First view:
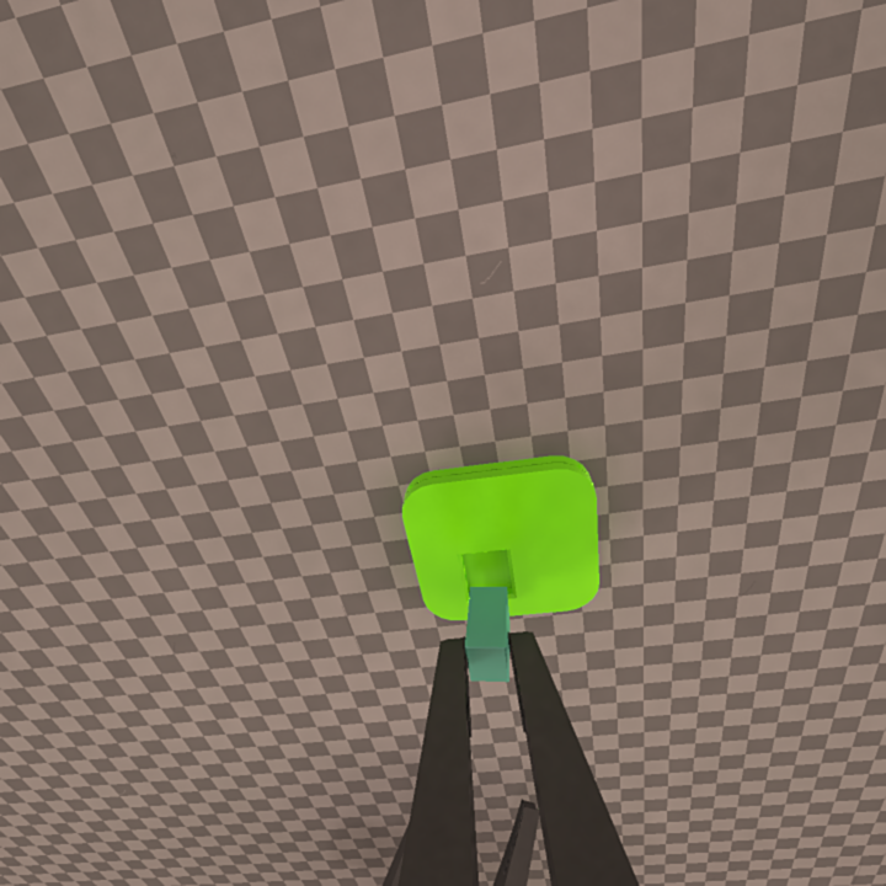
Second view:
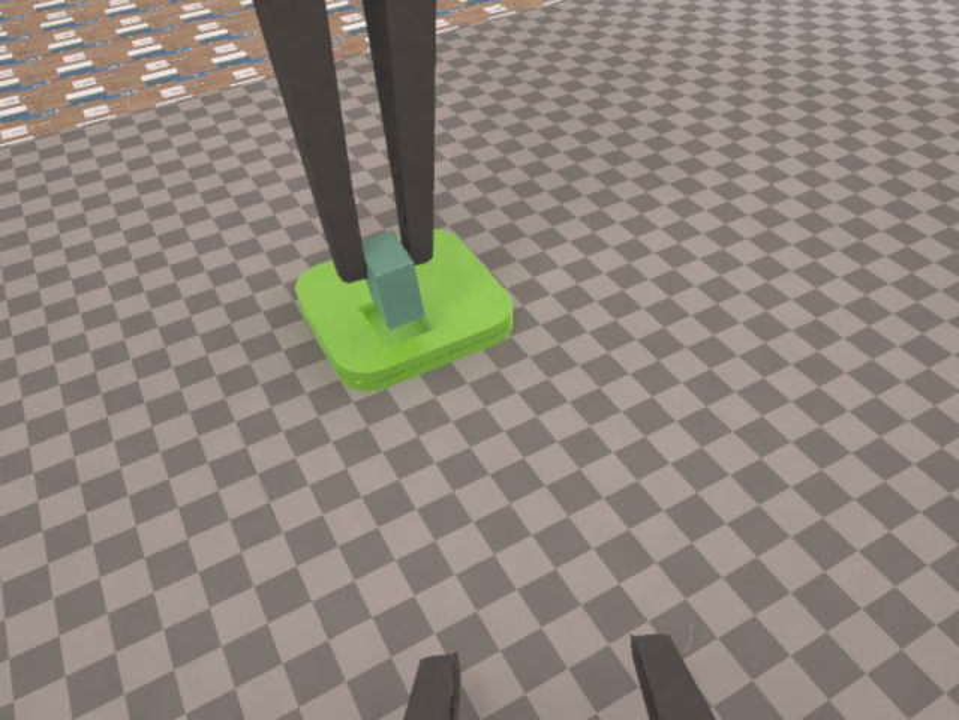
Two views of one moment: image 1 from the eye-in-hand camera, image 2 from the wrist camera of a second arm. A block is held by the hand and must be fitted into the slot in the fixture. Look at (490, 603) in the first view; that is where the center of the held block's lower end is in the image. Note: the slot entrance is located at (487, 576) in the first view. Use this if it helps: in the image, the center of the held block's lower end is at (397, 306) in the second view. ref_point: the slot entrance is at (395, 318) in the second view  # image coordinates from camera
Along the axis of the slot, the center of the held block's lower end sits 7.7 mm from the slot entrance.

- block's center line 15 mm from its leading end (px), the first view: (488, 643)
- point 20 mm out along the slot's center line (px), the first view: (490, 624)
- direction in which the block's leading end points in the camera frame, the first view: [0.11, -0.54, 0.83]
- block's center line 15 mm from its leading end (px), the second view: (388, 270)
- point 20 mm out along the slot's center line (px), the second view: (386, 267)
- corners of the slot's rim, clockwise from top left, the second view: (361, 308), (404, 292), (430, 328), (385, 345)
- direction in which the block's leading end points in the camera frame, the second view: [0.09, 0.64, 0.76]
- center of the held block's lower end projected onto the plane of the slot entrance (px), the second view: (400, 325)
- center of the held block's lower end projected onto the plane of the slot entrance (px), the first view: (489, 586)
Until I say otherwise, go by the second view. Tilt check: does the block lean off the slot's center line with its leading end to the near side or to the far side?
far side
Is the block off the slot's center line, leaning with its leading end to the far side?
yes
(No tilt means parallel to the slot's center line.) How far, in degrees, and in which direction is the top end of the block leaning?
4° to the left
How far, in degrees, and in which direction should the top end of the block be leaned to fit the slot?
4° to the right
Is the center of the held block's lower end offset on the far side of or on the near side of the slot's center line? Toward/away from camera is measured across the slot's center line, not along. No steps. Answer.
near side
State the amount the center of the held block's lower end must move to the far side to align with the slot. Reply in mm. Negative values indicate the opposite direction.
4
